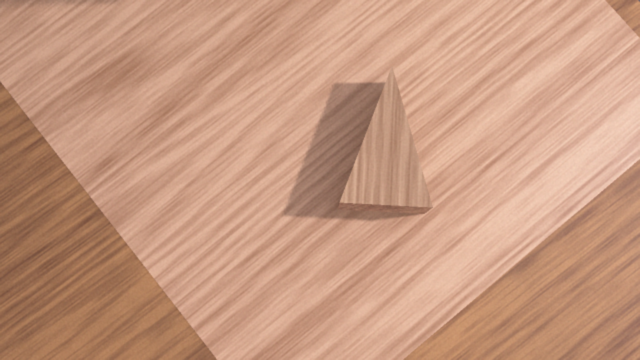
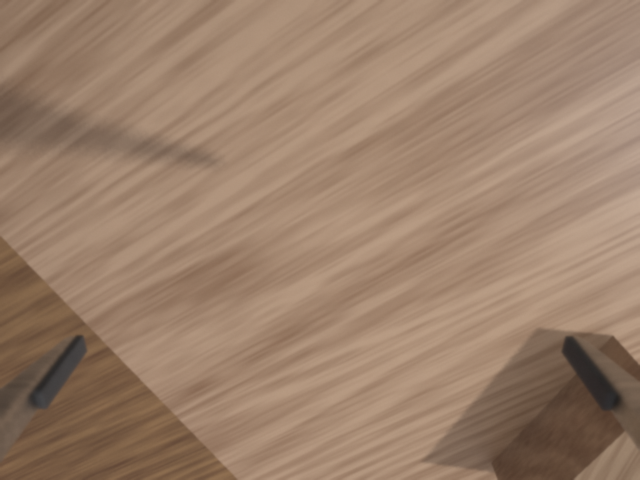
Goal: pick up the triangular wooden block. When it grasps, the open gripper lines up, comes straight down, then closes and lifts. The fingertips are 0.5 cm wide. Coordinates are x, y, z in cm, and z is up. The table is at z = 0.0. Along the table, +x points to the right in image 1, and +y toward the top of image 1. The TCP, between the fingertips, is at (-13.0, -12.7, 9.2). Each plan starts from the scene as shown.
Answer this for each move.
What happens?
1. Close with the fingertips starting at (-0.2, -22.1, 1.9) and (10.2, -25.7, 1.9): A finger hits the triangular wooden block on the way in.
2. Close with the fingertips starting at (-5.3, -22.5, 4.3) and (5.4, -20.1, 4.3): The fingers miss it, and close on air.
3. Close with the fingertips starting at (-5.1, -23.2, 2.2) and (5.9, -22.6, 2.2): It's held firmly, and lifts cleanly.
